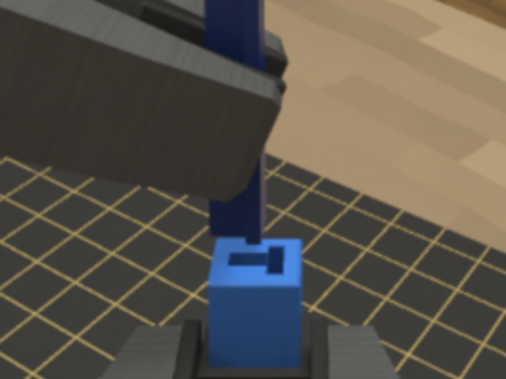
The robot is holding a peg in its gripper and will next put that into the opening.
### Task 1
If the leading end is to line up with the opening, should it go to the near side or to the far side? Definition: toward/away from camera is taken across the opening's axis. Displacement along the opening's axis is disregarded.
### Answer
near side
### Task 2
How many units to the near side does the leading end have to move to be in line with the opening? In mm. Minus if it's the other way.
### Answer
2.6
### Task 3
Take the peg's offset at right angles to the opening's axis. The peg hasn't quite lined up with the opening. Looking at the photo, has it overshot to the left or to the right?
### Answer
It has overshot to the left.
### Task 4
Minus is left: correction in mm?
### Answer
2.5 mm
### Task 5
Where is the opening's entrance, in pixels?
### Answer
(256, 259)
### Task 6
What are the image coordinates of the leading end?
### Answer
(237, 231)
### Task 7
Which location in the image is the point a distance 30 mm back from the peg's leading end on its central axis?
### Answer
(234, 22)
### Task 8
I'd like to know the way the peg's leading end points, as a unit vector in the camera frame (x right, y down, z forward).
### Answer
[-0.01, 0.96, 0.27]
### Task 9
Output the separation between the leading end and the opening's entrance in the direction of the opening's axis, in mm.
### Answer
2.9 mm
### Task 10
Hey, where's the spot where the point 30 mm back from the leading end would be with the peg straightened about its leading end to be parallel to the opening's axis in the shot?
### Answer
(234, 22)
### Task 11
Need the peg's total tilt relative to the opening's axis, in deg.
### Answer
0°
